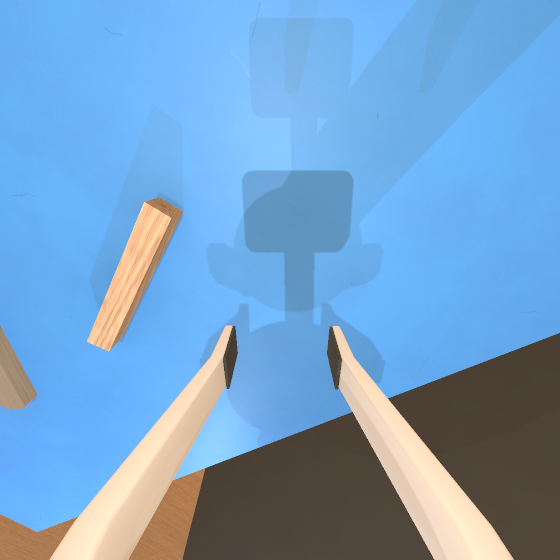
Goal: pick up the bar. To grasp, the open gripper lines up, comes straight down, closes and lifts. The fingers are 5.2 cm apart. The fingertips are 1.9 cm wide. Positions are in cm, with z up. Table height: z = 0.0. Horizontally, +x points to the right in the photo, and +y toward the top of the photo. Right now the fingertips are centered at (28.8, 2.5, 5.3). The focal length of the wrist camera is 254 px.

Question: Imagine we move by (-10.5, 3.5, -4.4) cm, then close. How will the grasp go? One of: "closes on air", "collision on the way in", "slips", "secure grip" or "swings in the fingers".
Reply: collision on the way in

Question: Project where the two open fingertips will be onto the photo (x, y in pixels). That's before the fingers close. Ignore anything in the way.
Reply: (88, 254) and (165, 254)

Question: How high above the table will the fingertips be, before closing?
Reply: 0.9 cm
